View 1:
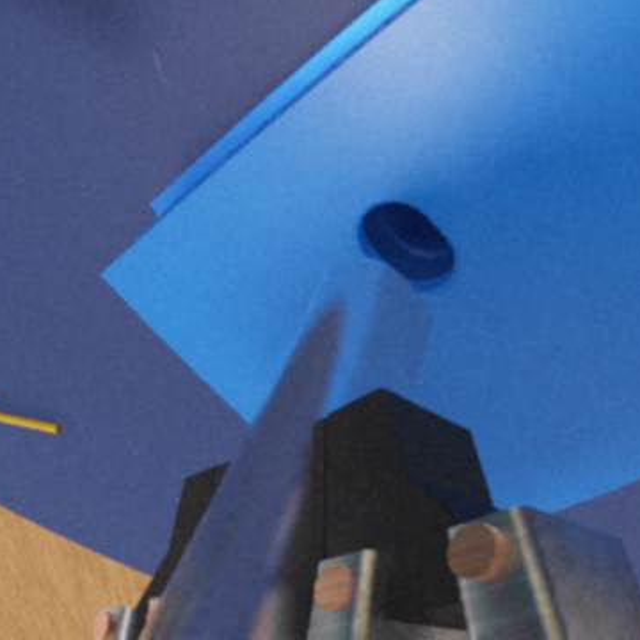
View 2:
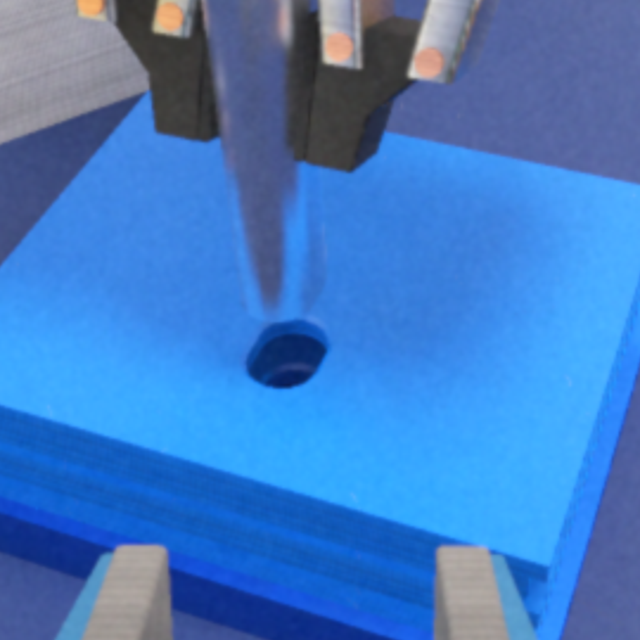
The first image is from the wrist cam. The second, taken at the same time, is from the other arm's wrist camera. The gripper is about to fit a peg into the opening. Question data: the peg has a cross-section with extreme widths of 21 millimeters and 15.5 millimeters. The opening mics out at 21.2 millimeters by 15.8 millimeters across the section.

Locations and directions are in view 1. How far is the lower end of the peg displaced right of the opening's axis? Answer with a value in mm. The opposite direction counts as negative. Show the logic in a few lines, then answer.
Tip at (376, 308), opening at (405, 251)
Gap along the axis ≈ 19.4 mm
Pushed straight in, it lands at (399, 249)
Its miss has a component of 6.5 px left
Scale that way ≈ 5.23 px/mm
Offset = 6.5 / 5.23 = 1.2 mm
Answer: -1.2

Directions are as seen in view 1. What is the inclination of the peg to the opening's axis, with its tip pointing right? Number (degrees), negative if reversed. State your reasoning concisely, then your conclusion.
Tip at (376, 308)
50 mm back along its center line: (284, 556)
If it were straight, that would be at (277, 557)
The difference has a component of 6.0 px right
At about 8.78 px/mm, that's 6.0 / 8.78 = 0.7 mm
Its rear end leans asin(0.7 / 50) = 1° that way, so its tip points left
Answer: -1

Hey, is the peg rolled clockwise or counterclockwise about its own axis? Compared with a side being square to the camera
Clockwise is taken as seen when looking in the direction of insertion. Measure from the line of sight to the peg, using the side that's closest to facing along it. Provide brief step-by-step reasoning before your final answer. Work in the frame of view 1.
Across its tip, its midline runs from (335, 265) to (415, 349)
Square to the camera, that would run from (318, 288) to (435, 328)
So it's rolled about 33° clockwise
Answer: clockwise

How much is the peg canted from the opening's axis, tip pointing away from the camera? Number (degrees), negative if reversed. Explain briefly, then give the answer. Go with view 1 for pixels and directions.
Tip at (376, 308)
50 mm back along its center line: (284, 556)
If it were straight, that would be at (277, 557)
The difference has a component of 4.0 px toward the camera
At about 4.13 px/mm, that's 4.0 / 4.13 = 1.0 mm
Its rear end leans asin(1.0 / 50) = 1° that way, so its tip points away from the camera
Answer: +1
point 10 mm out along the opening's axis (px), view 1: (394, 280)
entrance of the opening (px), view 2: (287, 349)
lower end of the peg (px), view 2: (283, 286)
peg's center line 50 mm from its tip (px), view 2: (263, 70)
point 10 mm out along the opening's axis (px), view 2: (285, 316)
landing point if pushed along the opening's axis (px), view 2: (288, 353)
